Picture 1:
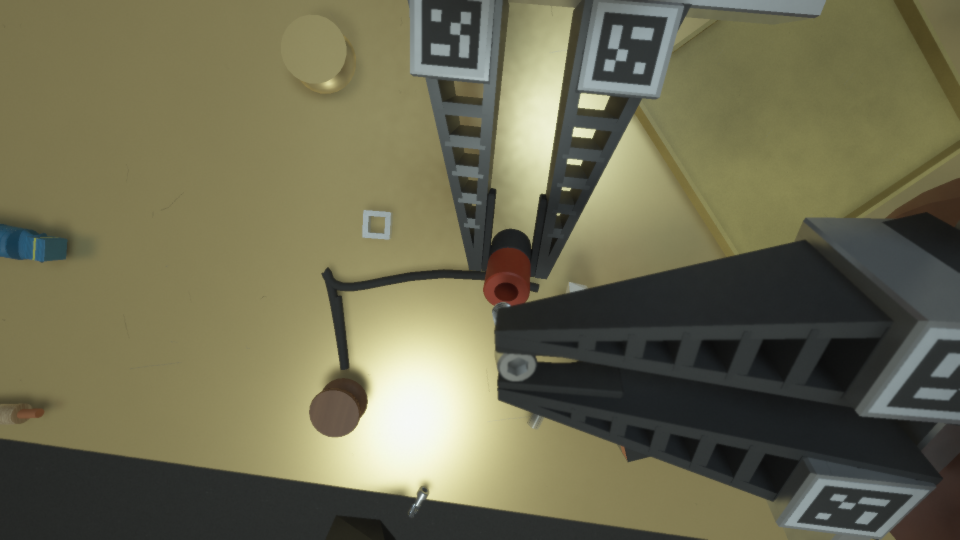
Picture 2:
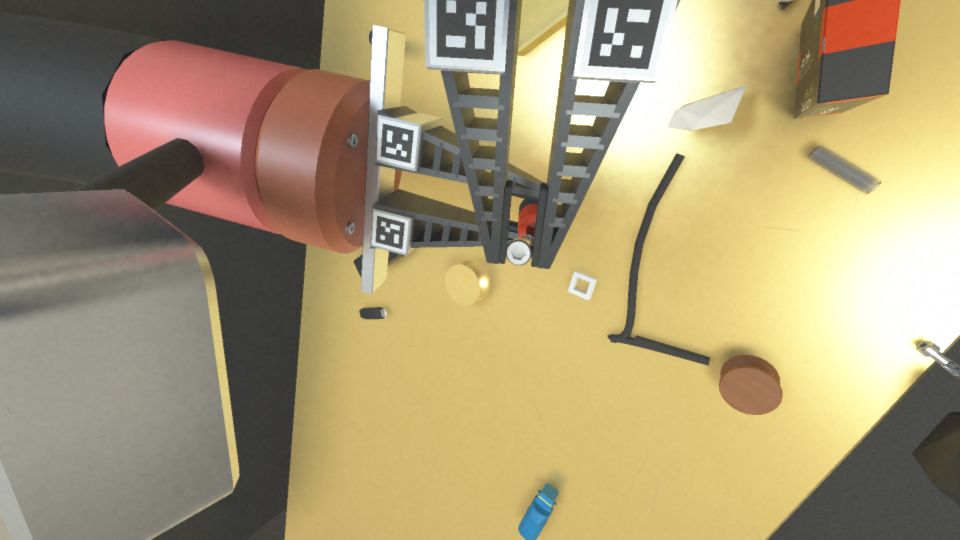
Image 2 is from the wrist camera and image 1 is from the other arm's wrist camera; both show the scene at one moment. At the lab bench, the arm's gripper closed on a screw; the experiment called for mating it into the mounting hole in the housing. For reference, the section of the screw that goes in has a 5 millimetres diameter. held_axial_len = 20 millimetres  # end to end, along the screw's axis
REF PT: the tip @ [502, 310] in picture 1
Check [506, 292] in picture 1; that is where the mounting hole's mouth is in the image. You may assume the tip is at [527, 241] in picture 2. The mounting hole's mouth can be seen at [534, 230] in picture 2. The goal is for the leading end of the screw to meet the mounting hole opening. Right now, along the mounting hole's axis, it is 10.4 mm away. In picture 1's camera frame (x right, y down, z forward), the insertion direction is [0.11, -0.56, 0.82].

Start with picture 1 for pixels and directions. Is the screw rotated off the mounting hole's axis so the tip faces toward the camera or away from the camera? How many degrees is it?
Away, 10.4°

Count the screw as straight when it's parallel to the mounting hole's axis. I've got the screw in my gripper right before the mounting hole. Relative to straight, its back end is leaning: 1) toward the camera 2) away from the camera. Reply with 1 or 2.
1
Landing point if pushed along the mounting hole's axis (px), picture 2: [527, 230]
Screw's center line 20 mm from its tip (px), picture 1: [517, 365]
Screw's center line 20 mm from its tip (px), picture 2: [518, 252]

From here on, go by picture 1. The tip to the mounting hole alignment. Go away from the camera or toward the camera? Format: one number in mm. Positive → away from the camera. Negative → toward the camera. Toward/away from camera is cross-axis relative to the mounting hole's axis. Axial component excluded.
2.5

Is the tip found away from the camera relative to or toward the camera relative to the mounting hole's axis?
Toward
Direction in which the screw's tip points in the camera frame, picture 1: [-0.10, -0.41, 0.91]
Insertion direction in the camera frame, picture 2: [0.10, -0.45, 0.89]
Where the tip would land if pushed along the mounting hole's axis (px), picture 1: [505, 284]
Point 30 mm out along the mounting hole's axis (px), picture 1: [496, 385]
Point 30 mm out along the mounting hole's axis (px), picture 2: [536, 267]
